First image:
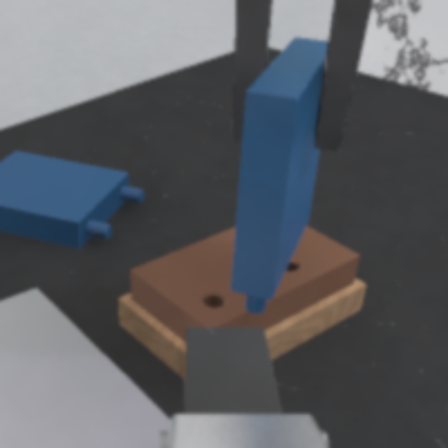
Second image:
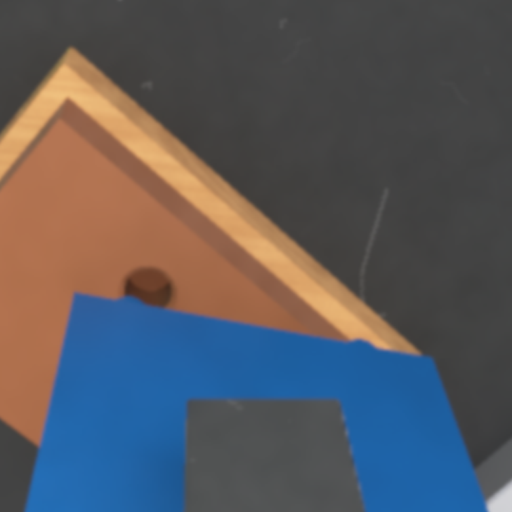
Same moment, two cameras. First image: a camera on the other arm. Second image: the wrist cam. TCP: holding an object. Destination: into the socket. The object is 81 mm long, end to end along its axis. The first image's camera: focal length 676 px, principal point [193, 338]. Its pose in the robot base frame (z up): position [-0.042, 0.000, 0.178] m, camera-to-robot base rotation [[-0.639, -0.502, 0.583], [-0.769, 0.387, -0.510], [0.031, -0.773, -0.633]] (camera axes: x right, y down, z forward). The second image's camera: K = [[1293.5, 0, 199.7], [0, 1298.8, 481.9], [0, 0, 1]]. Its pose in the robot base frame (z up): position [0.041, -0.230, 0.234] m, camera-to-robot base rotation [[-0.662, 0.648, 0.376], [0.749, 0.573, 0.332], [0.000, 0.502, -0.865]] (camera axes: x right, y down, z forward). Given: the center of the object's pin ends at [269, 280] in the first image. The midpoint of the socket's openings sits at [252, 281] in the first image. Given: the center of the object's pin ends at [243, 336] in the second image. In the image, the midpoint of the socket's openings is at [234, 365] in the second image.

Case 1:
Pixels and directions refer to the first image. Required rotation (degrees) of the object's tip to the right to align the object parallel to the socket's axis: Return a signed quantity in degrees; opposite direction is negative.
0
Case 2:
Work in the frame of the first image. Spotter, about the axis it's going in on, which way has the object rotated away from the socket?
Counterclockwise
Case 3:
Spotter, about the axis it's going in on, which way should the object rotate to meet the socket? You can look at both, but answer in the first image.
Clockwise
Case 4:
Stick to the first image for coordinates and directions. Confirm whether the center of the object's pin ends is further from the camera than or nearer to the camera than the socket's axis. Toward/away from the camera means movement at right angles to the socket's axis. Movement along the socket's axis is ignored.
nearer
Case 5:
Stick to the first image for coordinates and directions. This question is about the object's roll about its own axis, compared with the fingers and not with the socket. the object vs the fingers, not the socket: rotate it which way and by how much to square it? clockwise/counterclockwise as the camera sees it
counterclockwise, 11°
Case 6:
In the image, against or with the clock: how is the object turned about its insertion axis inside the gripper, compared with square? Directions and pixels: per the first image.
with the clock
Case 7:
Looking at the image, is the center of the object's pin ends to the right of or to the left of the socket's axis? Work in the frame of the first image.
right
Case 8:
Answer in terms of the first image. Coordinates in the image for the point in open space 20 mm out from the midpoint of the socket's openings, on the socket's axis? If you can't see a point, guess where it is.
[256, 237]
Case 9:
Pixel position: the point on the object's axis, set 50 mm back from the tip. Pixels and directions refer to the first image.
[284, 158]
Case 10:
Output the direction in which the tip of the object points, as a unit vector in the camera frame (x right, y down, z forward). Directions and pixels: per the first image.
[-0.03, 0.77, 0.63]
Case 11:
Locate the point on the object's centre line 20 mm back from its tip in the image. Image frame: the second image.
[247, 388]
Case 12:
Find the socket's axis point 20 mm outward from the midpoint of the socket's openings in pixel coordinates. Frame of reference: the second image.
[237, 417]
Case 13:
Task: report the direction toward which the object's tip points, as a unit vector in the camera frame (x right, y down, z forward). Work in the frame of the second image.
[0.00, -0.50, 0.87]
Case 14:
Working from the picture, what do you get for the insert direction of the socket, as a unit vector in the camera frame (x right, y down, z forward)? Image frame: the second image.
[0.00, -0.50, 0.87]
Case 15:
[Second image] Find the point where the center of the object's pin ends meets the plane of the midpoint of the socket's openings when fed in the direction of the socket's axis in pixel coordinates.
[243, 330]
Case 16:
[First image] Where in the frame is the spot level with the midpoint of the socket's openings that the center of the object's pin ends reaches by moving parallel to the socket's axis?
[268, 285]
